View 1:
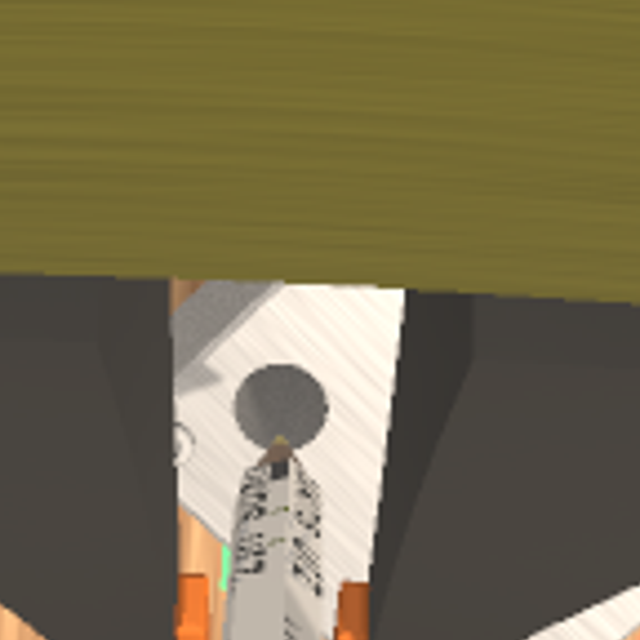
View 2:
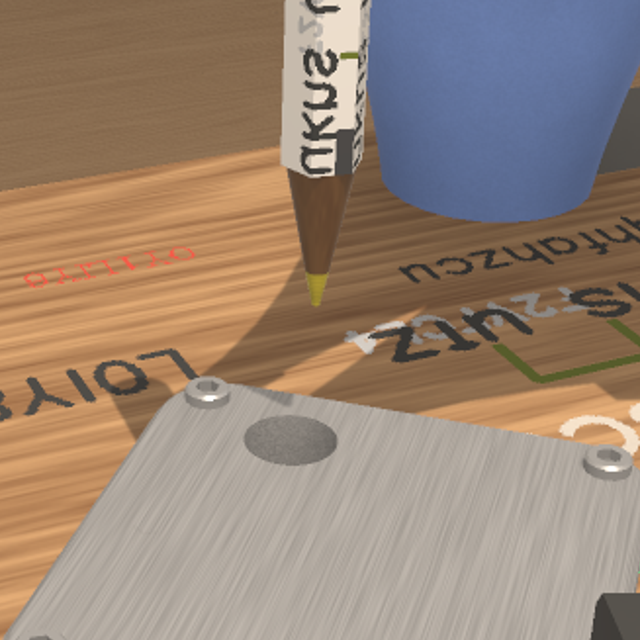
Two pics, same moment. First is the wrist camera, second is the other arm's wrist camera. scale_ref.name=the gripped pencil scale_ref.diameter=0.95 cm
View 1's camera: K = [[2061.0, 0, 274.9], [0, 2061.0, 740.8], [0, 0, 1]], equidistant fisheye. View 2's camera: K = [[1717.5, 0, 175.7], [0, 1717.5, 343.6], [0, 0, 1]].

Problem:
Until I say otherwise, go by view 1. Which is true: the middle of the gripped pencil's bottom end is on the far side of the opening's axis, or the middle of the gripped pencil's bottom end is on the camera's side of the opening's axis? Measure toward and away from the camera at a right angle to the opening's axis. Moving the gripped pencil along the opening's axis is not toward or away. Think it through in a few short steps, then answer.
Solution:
View 1: leading end at (280, 439), opening at (280, 408)
View 2: leading end at (315, 304), opening at (290, 439)
Let g be the gap along the axis, d the offset away from view 1's camera, and s the offset to the right in view 1
s ≈ 0.1 mm
In view 1 it looks 3.6 mm out along the axis: 0.33 g + 0.94 d = 3.6
In view 2 it looks 16.0 mm out along the axis: 0.85 g - 0.25 d - 0.47 s = 16.0
Solving: g = 18.1 mm, d = -2.5 mm
Answer: Camera's side
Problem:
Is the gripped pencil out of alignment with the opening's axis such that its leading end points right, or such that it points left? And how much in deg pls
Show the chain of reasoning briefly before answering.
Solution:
Leading end at (280, 439)
50 mm back along its center line: (271, 630)
If it were straight, that would be at (271, 630)
The difference has a component of 0.0 px left
At about 11.05 px/mm, that's 0.0 / 11.05 = 0.0 mm
Its back end leans asin(0.0 / 50) = 0° that way
Answer: 0°
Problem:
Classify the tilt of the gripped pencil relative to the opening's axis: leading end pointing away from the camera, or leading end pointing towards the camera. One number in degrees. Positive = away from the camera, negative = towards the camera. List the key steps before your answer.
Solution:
If it were straight, the gripped pencil would be seen about 20° from end-on
It's seen about 20° from end-on
Its back end leans 20 - 20 = 0°
Answer: 0
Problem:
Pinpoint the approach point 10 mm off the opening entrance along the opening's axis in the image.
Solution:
(279, 436)
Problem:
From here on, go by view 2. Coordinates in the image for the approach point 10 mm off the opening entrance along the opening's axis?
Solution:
(293, 368)
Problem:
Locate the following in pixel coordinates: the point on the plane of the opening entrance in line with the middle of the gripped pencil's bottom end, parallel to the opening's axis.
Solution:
(310, 435)
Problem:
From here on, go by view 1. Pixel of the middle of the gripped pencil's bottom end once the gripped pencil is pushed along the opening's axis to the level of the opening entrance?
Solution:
(282, 387)
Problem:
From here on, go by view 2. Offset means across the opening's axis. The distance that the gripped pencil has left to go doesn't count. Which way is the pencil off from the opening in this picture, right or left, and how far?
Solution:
Right, 2.3 mm
